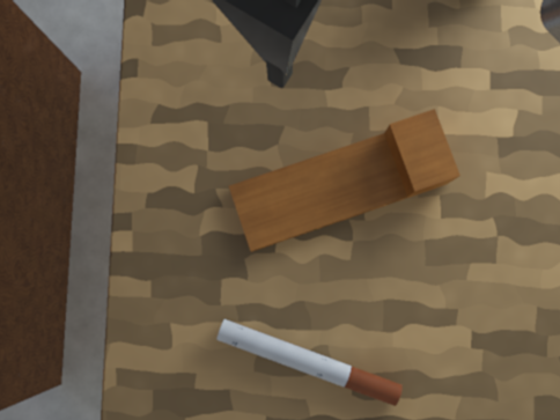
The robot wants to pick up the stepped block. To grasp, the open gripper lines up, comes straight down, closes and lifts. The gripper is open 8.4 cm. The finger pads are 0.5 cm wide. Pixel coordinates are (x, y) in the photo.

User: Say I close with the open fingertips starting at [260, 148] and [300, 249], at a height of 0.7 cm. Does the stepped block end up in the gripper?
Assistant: Yes.
